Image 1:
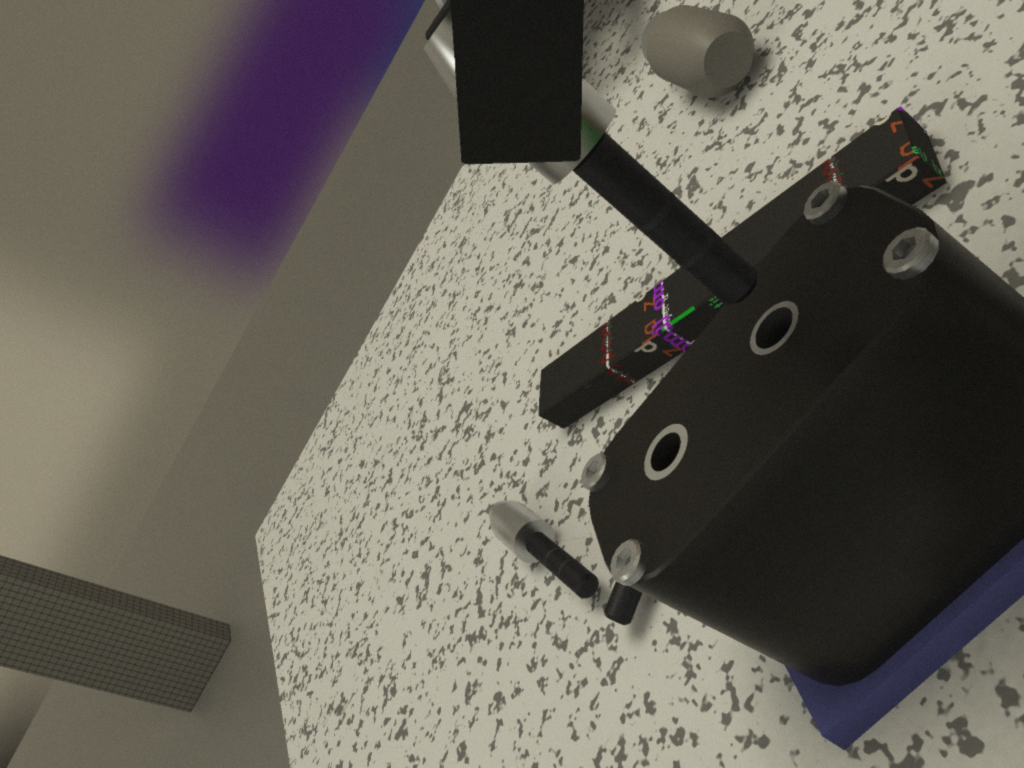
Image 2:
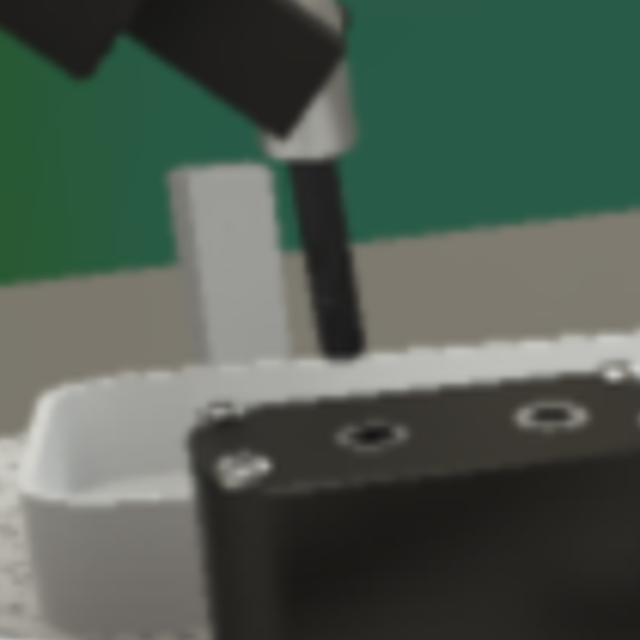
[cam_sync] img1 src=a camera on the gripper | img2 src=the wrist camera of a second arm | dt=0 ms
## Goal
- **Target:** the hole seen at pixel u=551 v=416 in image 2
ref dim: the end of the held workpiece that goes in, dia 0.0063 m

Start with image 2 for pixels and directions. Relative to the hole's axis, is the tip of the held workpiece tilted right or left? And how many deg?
right, 3.6°
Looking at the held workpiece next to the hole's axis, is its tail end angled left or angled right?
left
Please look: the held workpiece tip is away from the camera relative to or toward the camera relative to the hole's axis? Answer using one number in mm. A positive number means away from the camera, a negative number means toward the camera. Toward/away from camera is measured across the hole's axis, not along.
-1.2
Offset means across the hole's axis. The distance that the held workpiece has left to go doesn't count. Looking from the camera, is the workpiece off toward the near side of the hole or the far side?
Near side
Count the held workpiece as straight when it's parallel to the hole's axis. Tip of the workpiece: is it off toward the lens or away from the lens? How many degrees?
Away from the lens, 7.9°
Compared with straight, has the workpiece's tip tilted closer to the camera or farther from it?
Farther from the camera.
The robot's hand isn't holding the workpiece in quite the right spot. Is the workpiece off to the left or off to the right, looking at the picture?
It's off to the left.
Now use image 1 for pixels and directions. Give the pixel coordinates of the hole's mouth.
(665, 451)
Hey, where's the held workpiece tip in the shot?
(744, 290)
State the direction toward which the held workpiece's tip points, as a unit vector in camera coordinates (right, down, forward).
[0.76, 0.59, 0.26]
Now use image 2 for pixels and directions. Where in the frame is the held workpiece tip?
(344, 356)
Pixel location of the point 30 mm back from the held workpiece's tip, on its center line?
(309, 142)
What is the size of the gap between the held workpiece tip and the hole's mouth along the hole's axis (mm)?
10.2 mm
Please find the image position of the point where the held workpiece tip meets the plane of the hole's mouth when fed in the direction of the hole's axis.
(350, 428)
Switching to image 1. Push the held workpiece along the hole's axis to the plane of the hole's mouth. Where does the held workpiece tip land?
(795, 327)
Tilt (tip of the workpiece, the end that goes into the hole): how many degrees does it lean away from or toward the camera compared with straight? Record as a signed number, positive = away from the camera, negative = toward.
-5.9°
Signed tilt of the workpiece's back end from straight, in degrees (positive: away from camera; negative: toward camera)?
+5.9°
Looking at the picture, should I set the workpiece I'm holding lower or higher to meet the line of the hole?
lower
